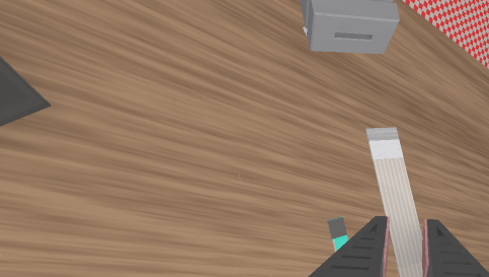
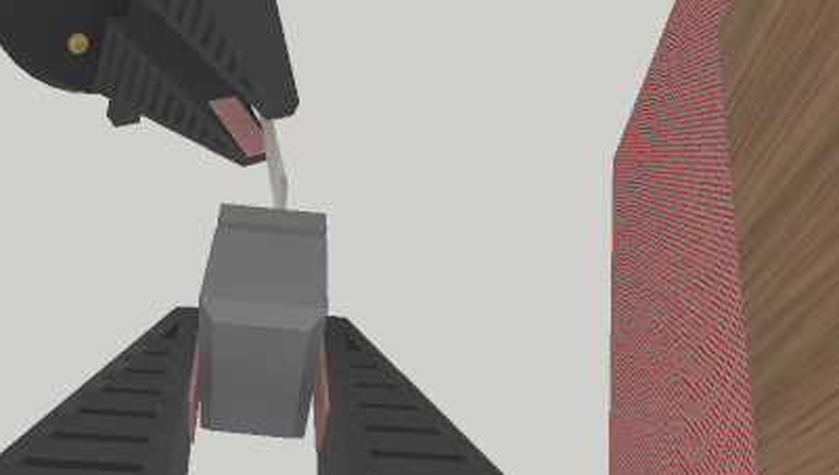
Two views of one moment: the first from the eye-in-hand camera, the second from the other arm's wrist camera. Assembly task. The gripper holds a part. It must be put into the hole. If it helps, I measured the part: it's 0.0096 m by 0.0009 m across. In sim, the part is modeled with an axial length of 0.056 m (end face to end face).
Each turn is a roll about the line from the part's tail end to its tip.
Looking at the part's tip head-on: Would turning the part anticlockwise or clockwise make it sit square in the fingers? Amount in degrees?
clockwise, 17°

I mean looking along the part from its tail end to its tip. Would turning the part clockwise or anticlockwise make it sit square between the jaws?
anticlockwise

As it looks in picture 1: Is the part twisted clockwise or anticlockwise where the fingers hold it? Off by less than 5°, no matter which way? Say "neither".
clockwise
